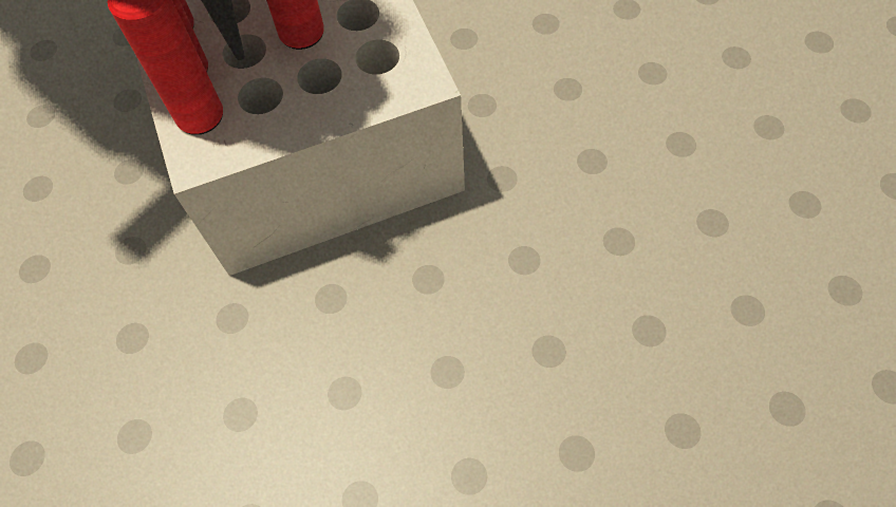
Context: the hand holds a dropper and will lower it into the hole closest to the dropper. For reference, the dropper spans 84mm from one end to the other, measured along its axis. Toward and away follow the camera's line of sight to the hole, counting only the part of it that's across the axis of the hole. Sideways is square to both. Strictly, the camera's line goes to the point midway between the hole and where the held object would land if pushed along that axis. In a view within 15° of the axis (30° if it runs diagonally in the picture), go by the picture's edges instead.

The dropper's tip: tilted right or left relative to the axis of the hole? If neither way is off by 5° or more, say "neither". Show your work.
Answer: Tip at [240, 56]
10 mm back along its center line: [228, 26]
If it were straight, that would be at [228, 26]
The difference has a component of 0.1 px left
At about 4.56 px/mm, that's 0.1 / 4.56 = 0.0 mm
Its top leans asin(0.0 / 10) = 0° that way
So: neither

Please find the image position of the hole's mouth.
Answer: [260, 95]

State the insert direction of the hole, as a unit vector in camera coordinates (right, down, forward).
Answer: [0.04, 0.45, 0.89]

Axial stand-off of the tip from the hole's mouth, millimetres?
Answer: 15.3 mm

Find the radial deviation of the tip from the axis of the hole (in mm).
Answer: 0.9 mm

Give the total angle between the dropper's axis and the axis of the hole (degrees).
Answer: 0°
